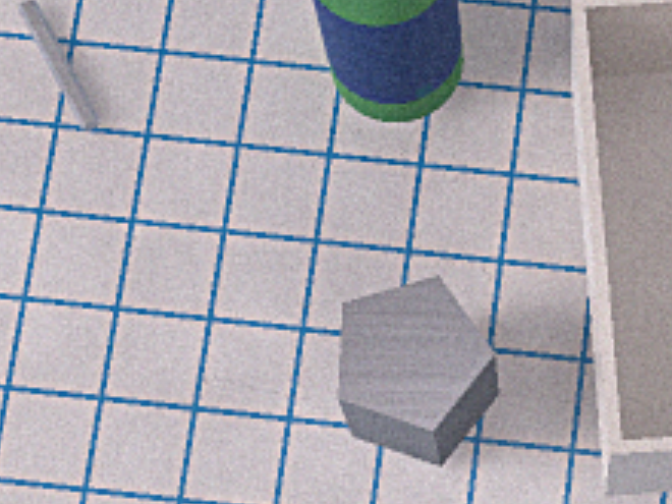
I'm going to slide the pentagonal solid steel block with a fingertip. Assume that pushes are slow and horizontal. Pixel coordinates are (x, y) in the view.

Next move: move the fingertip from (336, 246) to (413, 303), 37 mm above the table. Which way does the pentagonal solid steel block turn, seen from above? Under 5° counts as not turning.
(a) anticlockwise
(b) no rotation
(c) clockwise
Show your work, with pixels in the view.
In the view, it goes mostly right.
The center of mass is at (414, 373). Projected to the push's height, it's at (411, 358).
The push's line passes above the center of mass.
Pushing right, above the center of mass, turns it clockwise.
Answer: c
